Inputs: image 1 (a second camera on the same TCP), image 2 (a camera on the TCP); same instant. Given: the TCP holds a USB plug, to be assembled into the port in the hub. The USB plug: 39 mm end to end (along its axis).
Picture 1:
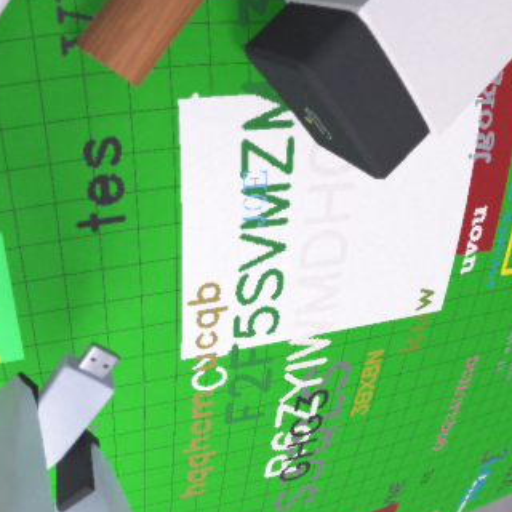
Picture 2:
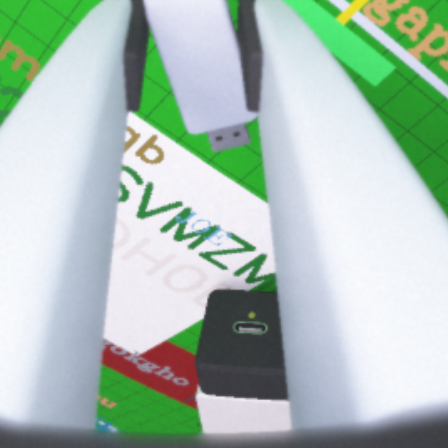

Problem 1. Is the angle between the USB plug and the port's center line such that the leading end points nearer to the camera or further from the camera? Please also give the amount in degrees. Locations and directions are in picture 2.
Nearer, 2°
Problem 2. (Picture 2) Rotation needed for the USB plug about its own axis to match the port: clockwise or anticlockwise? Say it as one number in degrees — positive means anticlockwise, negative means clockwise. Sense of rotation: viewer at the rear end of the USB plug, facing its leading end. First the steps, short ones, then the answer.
Across its leading end, its midline runs from (212, 150) to (251, 140)
Matched to the port, that would run from (212, 147) to (250, 142)
So it's rolled about 10° anticlockwise
Answer: -10
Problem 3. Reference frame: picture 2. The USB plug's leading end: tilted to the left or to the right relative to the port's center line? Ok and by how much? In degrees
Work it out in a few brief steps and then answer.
Leading end at (231, 145)
30 mm back along its center line: (190, 17)
If it were straight, that would be at (221, 15)
The difference has a component of 31.7 px to the left
At about 5.5 px/mm, that's 31.7 / 5.5 = 5.8 mm
Its rear end leans asin(5.8 / 30) = 11° that way, so its leading end points to the right
Answer: Right, 11°
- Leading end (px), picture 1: (106, 350)
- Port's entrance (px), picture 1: (318, 123)
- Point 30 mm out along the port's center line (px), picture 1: (228, 213)
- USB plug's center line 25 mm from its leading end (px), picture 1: (54, 421)
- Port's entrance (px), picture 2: (250, 327)
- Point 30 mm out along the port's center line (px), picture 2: (246, 264)
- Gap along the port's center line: 73.0 mm
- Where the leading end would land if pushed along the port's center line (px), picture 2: (244, 338)
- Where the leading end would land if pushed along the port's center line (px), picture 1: (330, 131)
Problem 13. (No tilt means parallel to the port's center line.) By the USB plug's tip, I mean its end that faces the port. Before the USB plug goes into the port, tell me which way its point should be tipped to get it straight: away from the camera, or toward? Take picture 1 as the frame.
Away
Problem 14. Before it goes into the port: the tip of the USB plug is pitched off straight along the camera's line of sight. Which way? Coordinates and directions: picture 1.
Toward the lens
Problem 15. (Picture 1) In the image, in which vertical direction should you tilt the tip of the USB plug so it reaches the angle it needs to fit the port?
Down
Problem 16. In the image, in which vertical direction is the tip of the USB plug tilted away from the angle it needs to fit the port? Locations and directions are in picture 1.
Up
